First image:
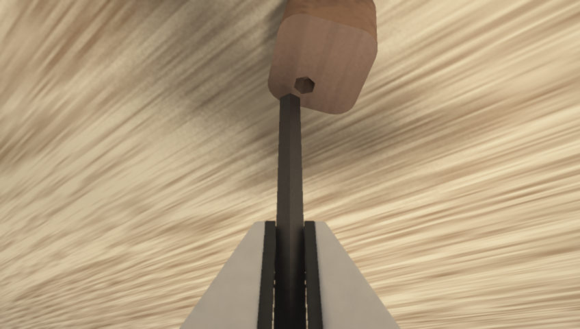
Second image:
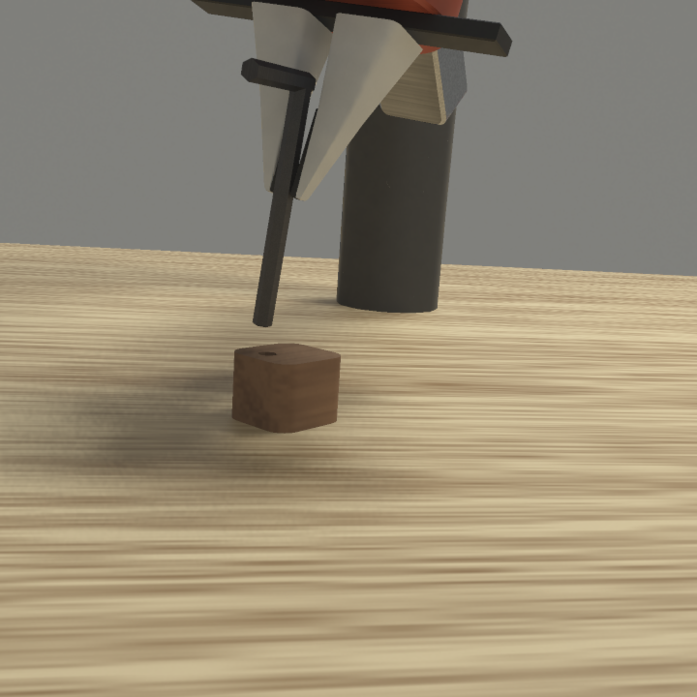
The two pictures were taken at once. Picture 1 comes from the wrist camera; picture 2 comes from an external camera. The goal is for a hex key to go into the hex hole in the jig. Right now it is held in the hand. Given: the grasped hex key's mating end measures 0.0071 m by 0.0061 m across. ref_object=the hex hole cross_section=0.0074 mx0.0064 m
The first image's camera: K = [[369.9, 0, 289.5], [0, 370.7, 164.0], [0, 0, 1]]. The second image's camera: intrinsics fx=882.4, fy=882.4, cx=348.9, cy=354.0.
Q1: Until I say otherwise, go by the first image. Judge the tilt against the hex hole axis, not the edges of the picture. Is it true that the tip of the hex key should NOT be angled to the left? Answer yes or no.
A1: yes
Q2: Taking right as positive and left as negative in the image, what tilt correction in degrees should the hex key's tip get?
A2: 8°
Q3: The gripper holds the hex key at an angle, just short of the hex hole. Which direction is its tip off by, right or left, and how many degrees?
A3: Left, 8 degrees
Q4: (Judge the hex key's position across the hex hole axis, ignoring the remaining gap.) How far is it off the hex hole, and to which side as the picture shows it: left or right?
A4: 3.5 mm to the left
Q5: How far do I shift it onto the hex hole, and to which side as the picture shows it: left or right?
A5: 3.5 mm to the right
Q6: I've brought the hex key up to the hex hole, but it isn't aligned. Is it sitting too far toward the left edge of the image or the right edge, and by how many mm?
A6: The left edge, 3.5 mm
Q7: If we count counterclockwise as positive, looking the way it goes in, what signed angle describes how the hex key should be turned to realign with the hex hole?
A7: -12°
